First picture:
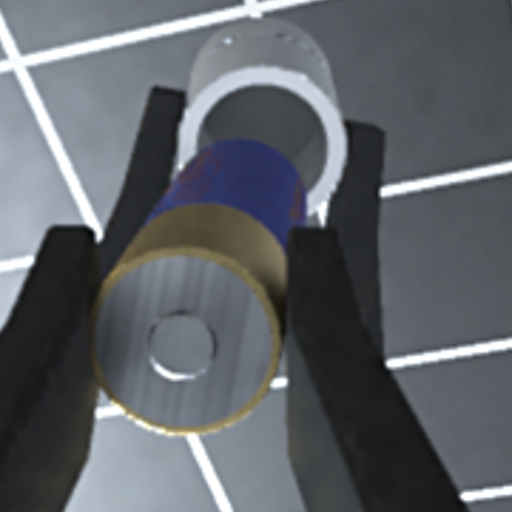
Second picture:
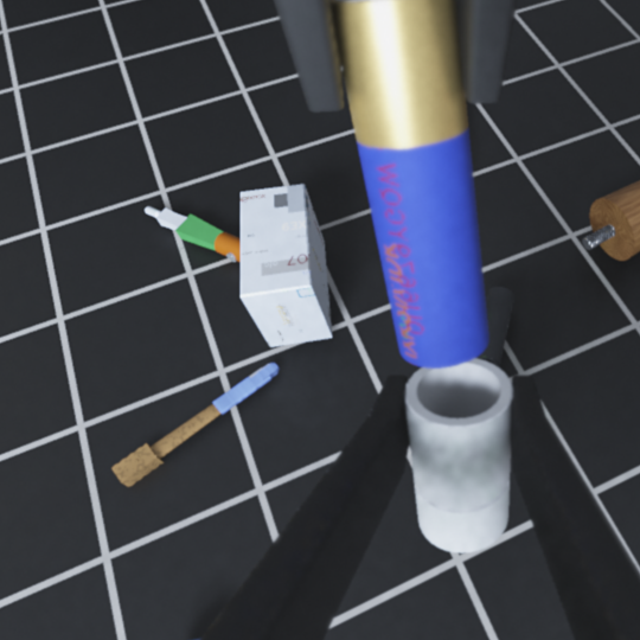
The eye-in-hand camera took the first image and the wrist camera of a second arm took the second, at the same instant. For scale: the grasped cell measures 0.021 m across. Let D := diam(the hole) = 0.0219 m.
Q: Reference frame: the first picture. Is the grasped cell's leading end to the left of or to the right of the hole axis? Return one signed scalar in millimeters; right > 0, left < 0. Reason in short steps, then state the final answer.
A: Leading end at [239, 205], hole at [262, 149]
Gap along the axis ≈ 18.5 mm
Pushed straight in, it lands at [240, 174]
Its miss has a component of 21.4 px left
Scale that way ≈ 6.07 px/mm
Offset = 21.4 / 6.07 = 3.5 mm
So: -3.5
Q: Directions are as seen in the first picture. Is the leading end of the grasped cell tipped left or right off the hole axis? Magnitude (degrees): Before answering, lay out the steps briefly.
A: Leading end at [239, 205]
50 mm back along its center line: [203, 292]
If it were straight, that would be at [234, 321]
The difference has a component of 31.1 px left
At about 8.36 px/mm, that's 31.1 / 8.36 = 3.7 mm
Its tail end leans asin(3.7 / 50) = 4° that way, so its leading end points right
So: 4 degrees right
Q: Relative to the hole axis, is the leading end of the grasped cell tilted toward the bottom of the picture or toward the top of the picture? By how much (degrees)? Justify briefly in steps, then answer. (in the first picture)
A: Leading end at [239, 205]
50 mm back along its center line: [203, 292]
If it were straight, that would be at [234, 321]
The difference has a component of 27.6 px toward the top of the picture
At about 7.87 px/mm, that's 27.6 / 7.87 = 3.5 mm
Its tail end leans asin(3.5 / 50) = 4° that way, so its leading end points toward the bottom of the picture
So: 4 degrees down
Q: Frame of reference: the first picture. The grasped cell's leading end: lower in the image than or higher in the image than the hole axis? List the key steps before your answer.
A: Leading end at [239, 205], hole at [262, 149]
Gap along the axis ≈ 18.5 mm
Pushed straight in, it lands at [240, 174]
Its miss has a component of 25.6 px toward the bottom of the picture
Scale that way ≈ 5.88 px/mm
Offset = 25.6 / 5.88 = 4.4 mm
So: lower
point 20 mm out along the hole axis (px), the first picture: [262, 180]
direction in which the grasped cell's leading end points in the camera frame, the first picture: [0.07, -0.20, 0.98]
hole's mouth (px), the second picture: [458, 389]
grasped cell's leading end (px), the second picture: [444, 343]
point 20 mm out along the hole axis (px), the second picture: [456, 325]
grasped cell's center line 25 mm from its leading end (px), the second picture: [429, 243]
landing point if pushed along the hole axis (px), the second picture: [447, 402]
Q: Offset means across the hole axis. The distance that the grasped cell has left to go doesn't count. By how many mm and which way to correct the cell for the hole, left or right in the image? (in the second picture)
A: 3.0 mm right
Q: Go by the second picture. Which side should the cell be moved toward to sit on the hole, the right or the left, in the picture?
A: right
